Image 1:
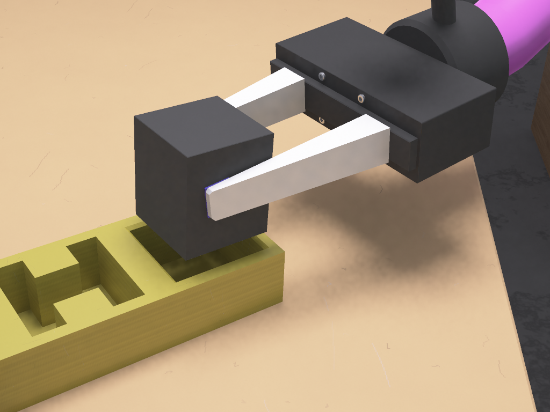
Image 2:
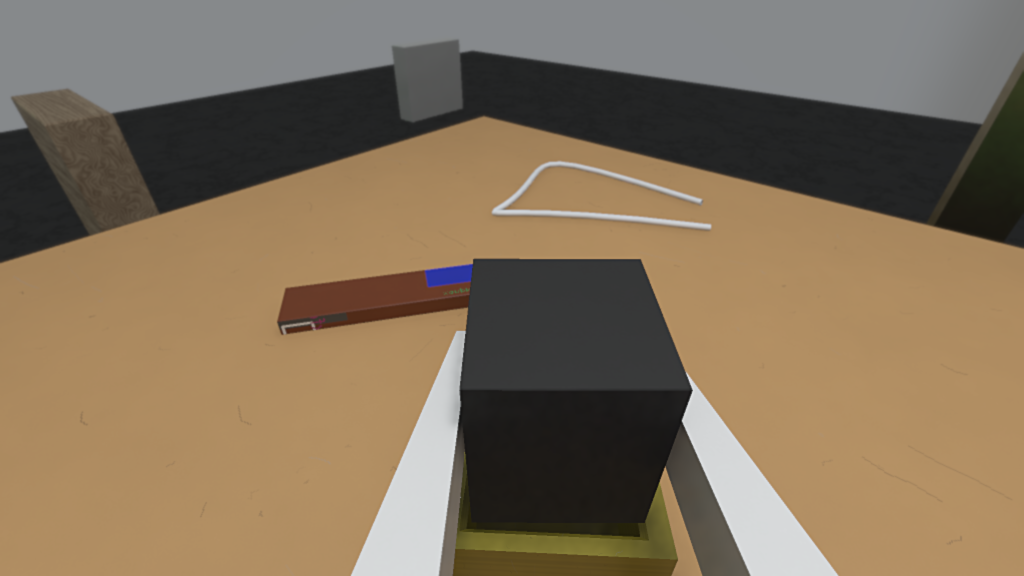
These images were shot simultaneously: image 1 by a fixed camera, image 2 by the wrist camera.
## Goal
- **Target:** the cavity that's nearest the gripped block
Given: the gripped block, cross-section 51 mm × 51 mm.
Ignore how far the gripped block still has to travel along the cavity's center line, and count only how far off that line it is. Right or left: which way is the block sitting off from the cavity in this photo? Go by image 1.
right
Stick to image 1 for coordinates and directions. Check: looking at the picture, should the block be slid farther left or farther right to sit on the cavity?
Farther left
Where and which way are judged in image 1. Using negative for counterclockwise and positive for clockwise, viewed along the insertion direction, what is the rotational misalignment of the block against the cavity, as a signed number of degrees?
-3°
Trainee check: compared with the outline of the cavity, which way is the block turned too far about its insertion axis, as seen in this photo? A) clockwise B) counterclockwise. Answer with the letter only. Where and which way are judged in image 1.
B
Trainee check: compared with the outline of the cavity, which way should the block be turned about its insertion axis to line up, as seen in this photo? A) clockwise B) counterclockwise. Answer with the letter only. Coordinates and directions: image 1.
A
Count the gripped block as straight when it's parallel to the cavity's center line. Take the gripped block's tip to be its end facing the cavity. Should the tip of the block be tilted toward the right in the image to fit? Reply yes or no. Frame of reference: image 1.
yes
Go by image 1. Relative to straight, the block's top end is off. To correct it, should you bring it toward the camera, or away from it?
toward
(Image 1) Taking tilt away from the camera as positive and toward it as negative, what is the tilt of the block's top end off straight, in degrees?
+2°
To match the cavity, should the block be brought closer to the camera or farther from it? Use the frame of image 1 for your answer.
Closer
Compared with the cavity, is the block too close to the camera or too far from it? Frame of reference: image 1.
Too far
